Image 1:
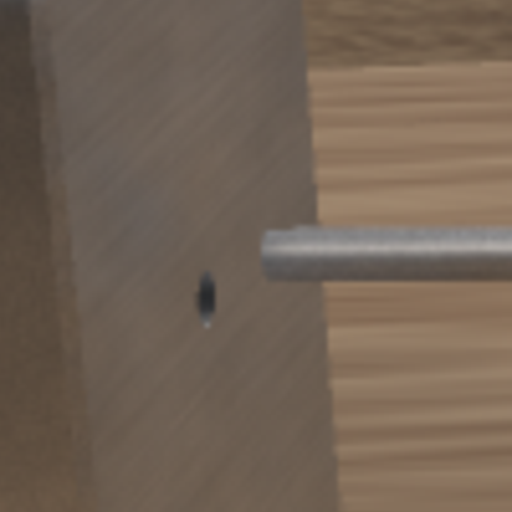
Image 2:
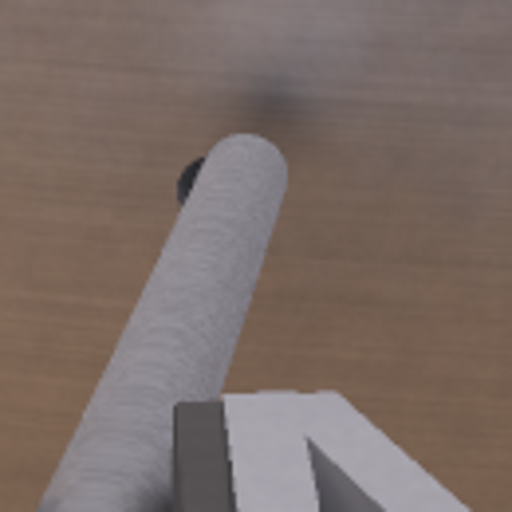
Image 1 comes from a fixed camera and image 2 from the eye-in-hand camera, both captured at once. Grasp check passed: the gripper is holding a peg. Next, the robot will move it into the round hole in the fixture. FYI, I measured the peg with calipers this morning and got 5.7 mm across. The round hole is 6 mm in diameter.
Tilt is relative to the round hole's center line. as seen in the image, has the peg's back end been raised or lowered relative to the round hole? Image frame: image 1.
it's been raised.
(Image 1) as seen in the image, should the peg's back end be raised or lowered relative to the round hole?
it should be lowered.
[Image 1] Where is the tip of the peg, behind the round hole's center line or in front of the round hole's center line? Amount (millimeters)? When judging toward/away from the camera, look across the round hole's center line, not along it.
Behind, 0.8 mm
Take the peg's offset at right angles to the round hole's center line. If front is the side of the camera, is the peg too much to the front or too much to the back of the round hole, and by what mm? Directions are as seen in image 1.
Too much to the back, 0.8 mm.
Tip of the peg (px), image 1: (270, 255)
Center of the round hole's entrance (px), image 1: (206, 298)
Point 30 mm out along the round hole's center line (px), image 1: (470, 308)
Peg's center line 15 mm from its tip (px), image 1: (400, 254)
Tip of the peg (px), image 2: (245, 174)
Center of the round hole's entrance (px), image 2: (218, 193)
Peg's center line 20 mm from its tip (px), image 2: (202, 284)
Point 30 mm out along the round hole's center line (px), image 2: (153, 388)
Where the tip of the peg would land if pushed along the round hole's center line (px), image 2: (255, 139)
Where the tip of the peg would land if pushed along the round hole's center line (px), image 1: (210, 253)
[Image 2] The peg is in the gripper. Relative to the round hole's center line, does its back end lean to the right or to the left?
Left
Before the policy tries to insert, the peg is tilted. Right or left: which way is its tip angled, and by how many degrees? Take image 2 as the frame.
Right, 2 degrees
